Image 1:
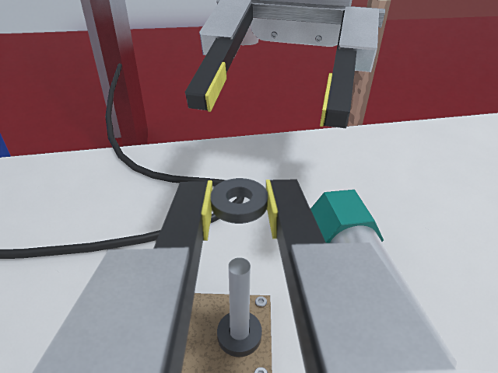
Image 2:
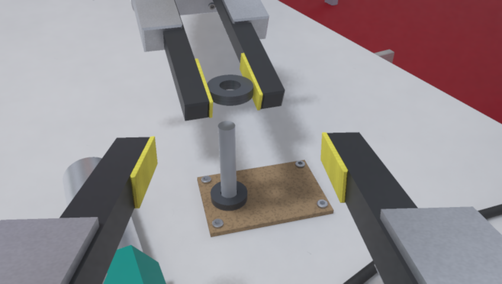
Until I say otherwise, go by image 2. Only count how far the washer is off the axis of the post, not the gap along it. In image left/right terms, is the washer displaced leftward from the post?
No
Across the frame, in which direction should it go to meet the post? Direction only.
left
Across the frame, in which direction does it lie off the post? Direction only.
right
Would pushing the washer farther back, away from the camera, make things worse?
No
